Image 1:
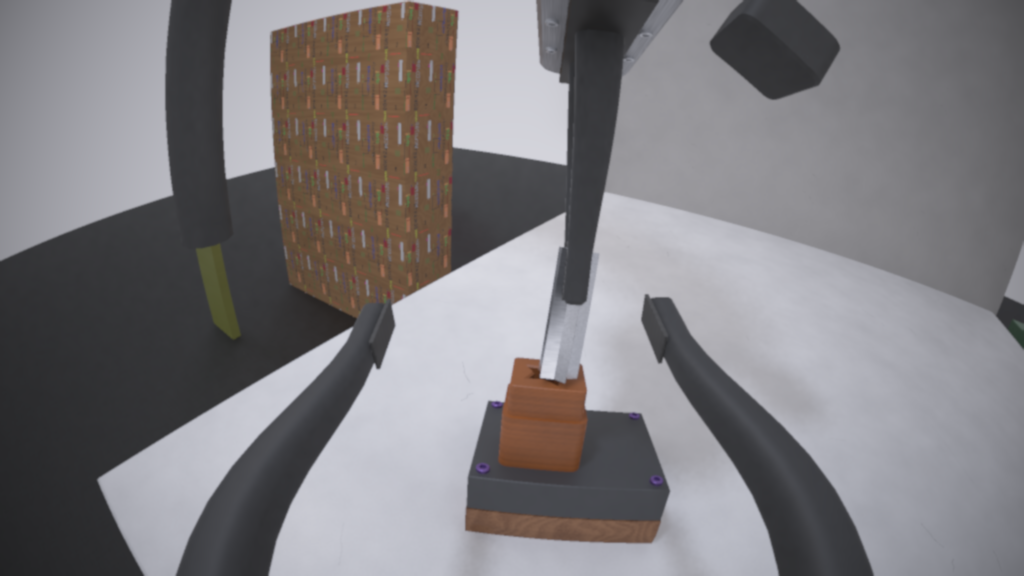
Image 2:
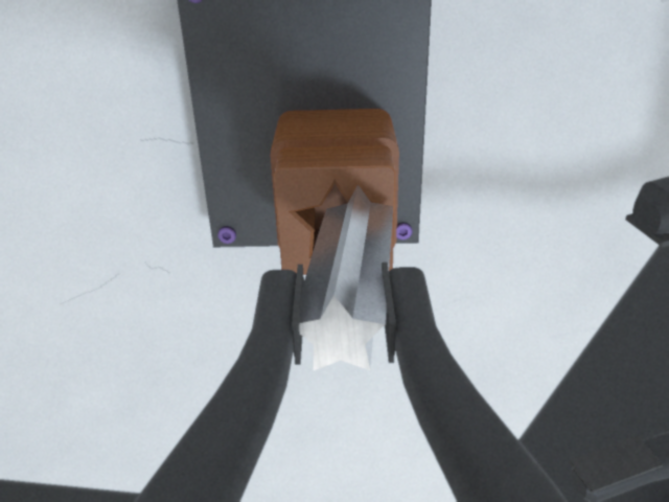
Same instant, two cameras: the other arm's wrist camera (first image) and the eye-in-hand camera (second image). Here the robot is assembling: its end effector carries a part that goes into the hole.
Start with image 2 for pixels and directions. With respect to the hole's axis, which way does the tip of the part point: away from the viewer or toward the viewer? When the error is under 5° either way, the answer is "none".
none
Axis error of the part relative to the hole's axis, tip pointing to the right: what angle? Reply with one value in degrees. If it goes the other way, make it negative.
6.2
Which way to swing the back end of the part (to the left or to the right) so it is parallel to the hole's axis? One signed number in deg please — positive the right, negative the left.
6.2
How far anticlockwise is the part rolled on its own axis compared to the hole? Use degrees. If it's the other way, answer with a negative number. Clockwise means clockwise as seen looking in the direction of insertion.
3.9
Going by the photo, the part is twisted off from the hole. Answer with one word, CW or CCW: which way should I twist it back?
CW
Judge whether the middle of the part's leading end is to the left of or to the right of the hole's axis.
right
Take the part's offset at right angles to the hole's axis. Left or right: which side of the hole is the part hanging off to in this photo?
right
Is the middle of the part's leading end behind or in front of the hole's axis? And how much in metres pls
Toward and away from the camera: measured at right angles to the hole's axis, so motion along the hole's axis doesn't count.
0.0027 m in front
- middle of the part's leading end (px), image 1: (556, 375)
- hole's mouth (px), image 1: (548, 373)
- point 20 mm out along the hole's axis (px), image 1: (554, 328)
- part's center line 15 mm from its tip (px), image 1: (562, 340)
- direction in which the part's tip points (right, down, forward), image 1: [-0.15, 0.98, 0.13]
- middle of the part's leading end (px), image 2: (360, 217)
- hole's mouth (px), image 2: (336, 224)
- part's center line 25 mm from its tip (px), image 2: (351, 265)
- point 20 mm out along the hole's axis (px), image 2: (336, 266)
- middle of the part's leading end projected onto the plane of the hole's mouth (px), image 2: (360, 213)
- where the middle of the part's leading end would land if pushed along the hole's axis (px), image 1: (555, 380)
